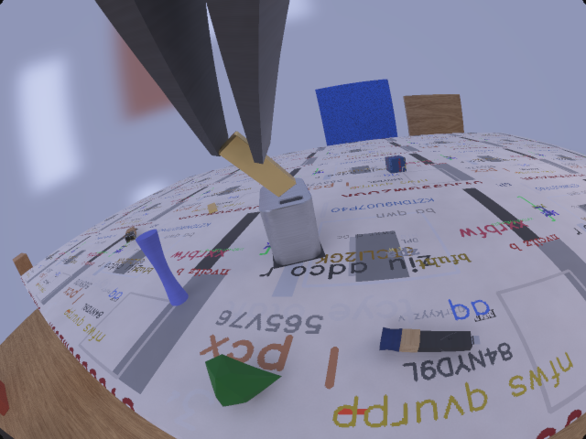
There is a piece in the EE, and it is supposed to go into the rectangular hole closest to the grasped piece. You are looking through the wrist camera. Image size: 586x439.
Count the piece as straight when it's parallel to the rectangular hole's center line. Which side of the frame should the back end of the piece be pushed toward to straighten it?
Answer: Right

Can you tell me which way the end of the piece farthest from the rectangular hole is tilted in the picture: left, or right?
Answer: Left

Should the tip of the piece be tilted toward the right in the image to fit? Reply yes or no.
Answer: no

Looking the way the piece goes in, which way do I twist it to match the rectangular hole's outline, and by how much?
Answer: Counterclockwise, 7°

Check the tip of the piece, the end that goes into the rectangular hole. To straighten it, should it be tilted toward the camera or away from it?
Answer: Toward the camera

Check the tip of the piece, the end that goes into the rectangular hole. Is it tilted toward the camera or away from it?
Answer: Away from it

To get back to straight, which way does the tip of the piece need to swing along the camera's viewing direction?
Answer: Toward the camera

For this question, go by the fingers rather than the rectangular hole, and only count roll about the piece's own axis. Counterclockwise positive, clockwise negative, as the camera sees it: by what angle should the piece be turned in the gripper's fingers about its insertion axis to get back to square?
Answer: -28°

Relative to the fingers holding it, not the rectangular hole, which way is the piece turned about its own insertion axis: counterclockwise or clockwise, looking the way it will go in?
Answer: Counterclockwise

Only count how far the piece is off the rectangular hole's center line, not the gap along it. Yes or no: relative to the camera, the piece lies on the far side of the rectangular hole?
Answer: No
